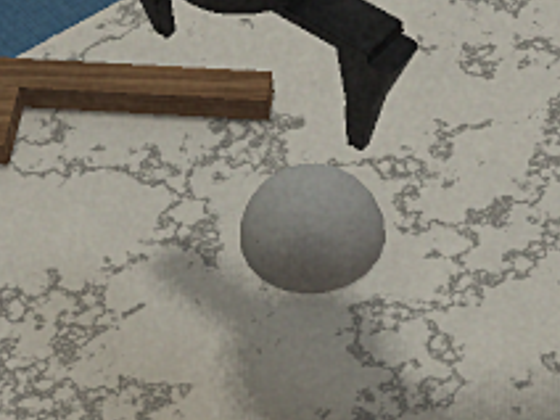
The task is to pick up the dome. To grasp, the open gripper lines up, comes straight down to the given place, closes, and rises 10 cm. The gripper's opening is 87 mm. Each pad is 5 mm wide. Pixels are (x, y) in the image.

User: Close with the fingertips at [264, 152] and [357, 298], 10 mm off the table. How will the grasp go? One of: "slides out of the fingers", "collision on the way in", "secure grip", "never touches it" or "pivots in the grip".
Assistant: secure grip
